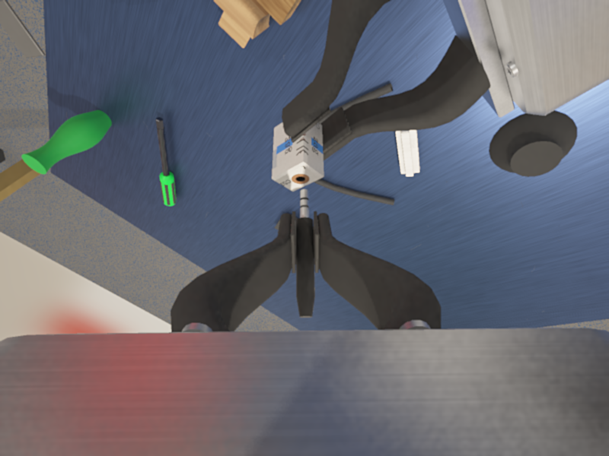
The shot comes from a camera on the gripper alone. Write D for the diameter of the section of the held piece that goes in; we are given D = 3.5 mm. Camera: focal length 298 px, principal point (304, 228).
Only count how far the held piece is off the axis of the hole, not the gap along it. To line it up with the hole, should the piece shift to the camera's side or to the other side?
the camera's side

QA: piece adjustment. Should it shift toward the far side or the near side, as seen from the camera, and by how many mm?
Near side, 8 mm

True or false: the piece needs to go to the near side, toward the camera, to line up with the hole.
True

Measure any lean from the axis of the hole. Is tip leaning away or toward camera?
toward

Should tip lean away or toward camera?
away

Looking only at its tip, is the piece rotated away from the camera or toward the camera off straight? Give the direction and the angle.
Toward the camera, 2°

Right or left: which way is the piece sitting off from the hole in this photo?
right

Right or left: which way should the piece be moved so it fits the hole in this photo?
left
